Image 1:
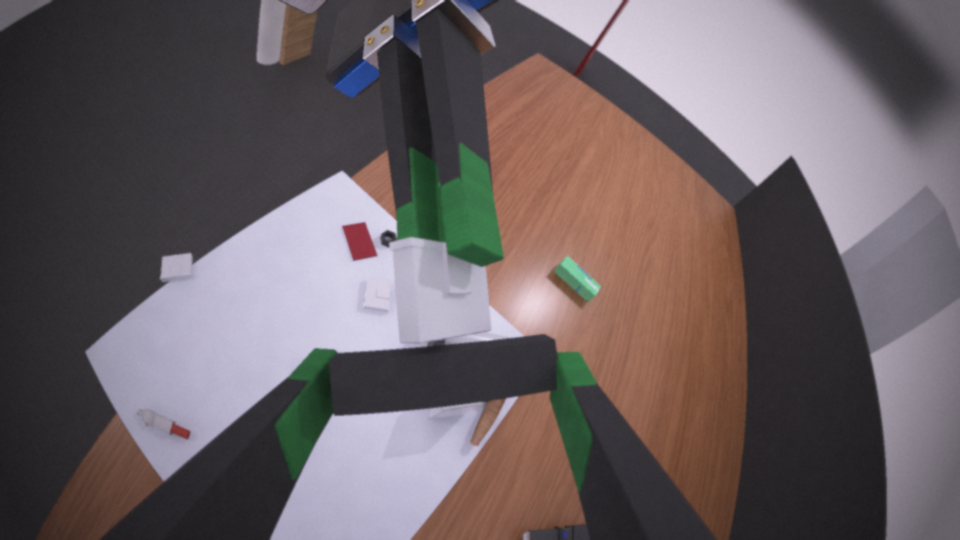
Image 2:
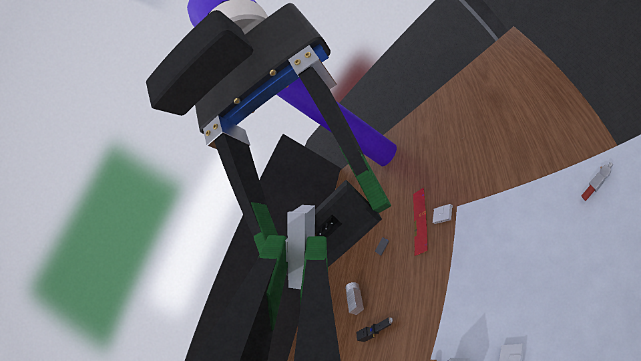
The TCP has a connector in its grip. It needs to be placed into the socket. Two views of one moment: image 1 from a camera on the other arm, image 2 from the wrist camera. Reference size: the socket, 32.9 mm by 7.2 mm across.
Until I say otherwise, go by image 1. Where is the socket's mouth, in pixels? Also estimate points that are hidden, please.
(449, 345)
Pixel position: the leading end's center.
(450, 336)
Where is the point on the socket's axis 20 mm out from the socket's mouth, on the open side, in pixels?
(441, 276)
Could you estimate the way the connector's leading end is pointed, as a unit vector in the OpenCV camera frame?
[0.09, 0.99, -0.11]
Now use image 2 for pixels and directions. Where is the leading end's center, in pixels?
(308, 236)
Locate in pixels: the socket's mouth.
(314, 240)
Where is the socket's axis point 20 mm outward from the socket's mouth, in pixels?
(310, 257)
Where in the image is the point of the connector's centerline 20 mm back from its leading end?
(298, 249)
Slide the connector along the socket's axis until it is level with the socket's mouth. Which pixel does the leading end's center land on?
(308, 235)
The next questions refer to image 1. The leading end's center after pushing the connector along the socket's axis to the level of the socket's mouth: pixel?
(451, 344)
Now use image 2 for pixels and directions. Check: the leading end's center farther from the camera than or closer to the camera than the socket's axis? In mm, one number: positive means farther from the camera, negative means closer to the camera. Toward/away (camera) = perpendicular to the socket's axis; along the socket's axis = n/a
-2.1
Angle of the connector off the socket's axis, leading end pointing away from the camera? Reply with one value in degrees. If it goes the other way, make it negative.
5
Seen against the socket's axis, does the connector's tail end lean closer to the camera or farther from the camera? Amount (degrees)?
closer, 5 degrees
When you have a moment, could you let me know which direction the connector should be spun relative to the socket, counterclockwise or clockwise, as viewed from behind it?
Clockwise
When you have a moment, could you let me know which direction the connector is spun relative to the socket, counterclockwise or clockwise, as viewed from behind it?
Counterclockwise
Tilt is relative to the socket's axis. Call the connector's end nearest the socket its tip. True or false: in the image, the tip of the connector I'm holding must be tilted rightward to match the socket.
False
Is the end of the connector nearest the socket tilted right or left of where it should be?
right
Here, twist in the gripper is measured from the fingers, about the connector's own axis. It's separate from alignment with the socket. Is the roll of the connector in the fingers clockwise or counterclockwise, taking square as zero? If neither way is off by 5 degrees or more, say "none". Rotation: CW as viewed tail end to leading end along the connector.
none
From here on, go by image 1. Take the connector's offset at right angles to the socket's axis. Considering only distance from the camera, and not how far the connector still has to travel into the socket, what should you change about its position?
Move it farther from the camera
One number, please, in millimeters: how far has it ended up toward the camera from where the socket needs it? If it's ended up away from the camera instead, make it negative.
+4.0 mm
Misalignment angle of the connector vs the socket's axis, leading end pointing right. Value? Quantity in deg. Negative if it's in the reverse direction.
-1
